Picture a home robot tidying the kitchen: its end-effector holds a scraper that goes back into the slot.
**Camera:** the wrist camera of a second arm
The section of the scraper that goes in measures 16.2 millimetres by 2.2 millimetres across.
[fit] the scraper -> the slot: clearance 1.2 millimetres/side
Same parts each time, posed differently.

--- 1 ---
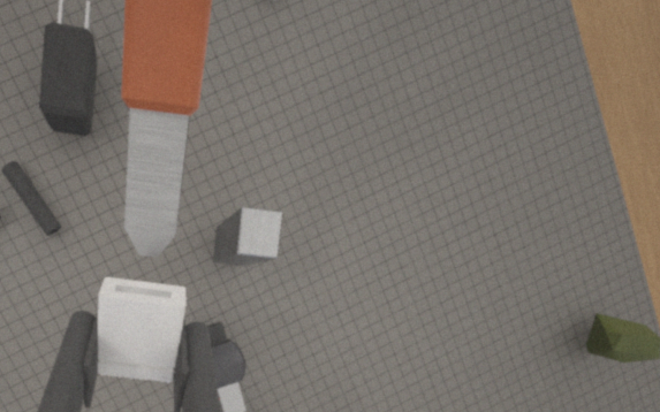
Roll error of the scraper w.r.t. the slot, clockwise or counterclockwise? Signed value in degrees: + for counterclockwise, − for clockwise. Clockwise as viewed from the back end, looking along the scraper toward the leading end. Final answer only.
-10
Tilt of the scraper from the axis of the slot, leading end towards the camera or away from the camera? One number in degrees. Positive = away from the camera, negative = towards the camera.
-5
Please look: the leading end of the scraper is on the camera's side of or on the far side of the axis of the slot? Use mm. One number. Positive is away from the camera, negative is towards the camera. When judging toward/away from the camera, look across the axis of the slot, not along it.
6
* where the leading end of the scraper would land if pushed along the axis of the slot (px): (145, 282)

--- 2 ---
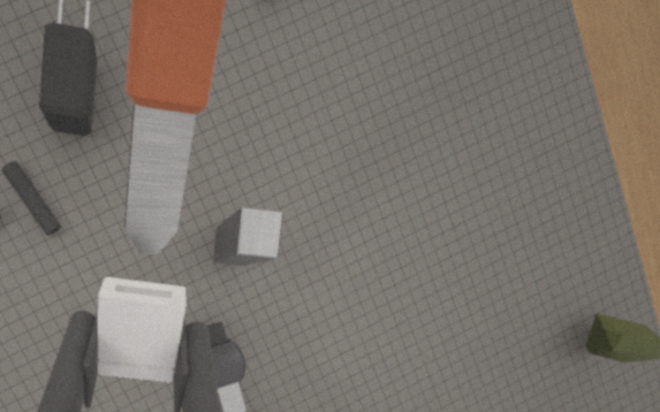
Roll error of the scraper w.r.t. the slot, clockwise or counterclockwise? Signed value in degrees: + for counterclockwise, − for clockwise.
17
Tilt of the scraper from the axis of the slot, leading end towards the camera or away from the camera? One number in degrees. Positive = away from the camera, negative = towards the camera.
1
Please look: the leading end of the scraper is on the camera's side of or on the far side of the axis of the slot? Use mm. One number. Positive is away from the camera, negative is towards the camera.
5
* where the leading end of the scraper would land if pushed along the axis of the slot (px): (145, 284)

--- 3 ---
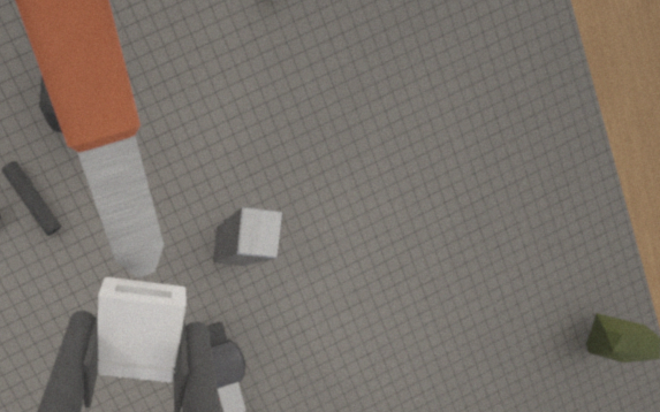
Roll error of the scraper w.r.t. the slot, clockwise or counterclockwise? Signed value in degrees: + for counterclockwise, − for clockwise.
17
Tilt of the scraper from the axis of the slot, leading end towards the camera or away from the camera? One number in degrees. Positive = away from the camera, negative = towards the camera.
0
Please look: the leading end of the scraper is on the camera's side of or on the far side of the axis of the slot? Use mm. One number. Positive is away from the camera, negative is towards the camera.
5
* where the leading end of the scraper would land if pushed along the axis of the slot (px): (145, 283)

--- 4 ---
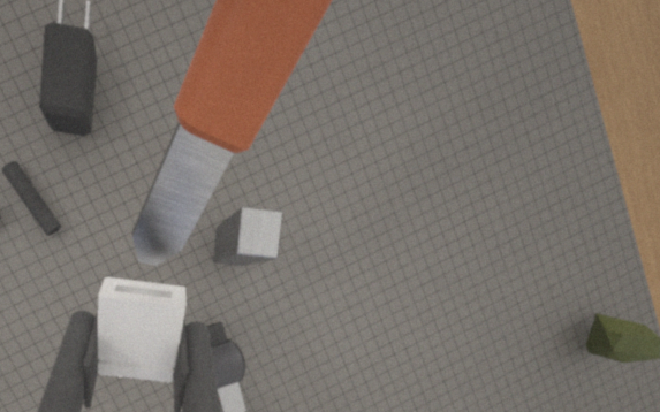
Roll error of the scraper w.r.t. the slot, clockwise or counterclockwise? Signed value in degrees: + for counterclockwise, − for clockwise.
16
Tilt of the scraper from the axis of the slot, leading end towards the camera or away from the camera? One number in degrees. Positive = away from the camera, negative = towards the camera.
8
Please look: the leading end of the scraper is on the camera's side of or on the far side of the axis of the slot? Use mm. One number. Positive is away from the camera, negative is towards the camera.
2
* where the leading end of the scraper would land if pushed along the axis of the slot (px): (144, 288)

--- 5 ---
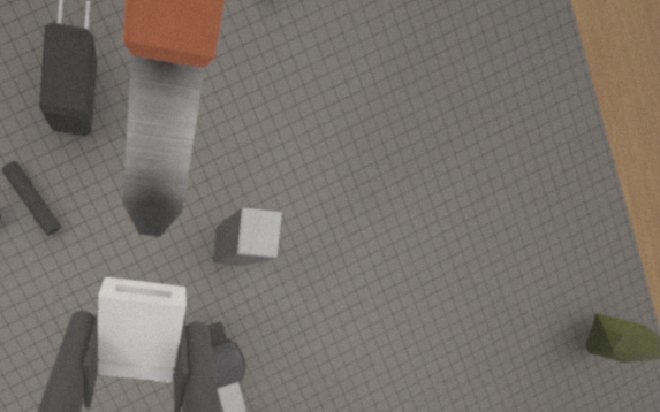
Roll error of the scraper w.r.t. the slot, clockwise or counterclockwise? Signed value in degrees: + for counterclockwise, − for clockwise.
2
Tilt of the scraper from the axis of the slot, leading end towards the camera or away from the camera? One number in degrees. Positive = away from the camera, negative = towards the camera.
0
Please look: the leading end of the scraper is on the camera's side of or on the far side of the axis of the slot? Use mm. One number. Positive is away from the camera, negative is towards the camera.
-4
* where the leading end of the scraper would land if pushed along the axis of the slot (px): (143, 298)

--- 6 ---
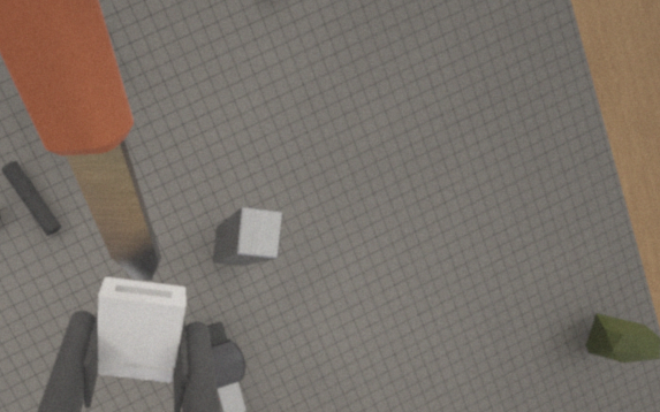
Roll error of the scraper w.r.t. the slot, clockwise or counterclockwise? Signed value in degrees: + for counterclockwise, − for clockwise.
-24
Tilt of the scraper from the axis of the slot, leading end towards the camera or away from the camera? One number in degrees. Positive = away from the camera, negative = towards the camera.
13
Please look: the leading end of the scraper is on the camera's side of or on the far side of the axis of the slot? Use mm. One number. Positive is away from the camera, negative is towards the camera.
-5
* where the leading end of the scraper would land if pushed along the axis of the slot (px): (141, 299)

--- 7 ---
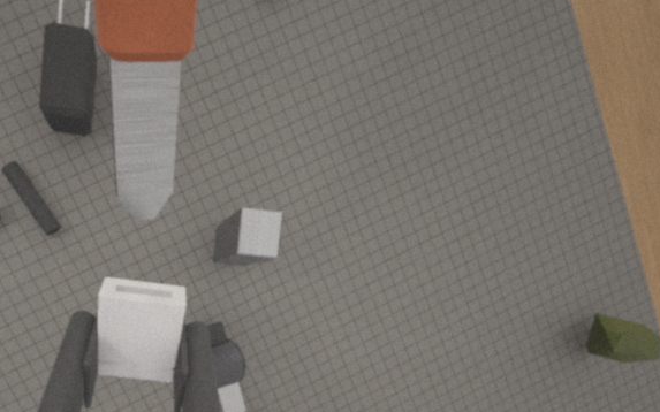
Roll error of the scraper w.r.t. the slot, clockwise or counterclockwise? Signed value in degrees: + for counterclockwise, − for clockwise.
22
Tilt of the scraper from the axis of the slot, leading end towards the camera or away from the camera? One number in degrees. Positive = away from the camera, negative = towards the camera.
13
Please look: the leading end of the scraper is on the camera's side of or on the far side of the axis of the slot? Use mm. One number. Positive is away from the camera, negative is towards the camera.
5
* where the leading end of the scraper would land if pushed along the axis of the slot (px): (138, 283)

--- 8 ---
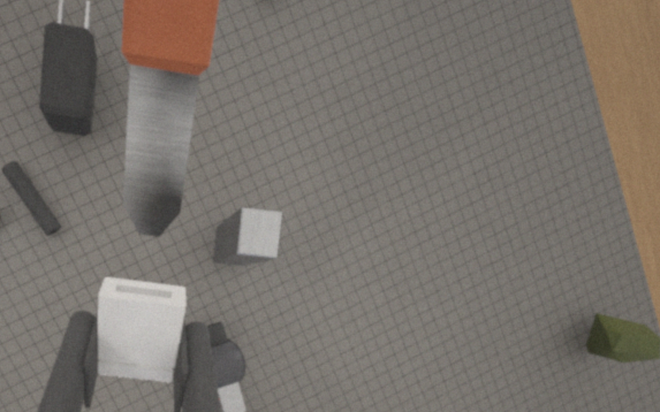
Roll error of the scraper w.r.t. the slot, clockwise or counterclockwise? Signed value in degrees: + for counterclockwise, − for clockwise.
0
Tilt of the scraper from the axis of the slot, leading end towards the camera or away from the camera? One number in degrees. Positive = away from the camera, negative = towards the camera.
0
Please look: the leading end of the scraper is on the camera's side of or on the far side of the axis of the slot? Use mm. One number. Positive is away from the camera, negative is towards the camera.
0
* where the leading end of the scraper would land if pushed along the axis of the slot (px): (143, 291)
